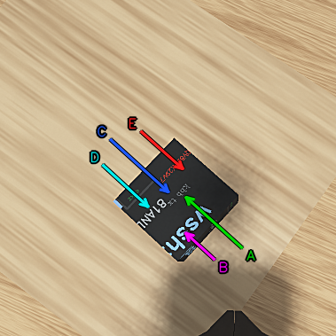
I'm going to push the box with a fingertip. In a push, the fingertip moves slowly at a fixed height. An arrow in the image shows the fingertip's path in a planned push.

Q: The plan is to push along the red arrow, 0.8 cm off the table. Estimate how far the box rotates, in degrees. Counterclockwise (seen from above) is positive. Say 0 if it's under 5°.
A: -29
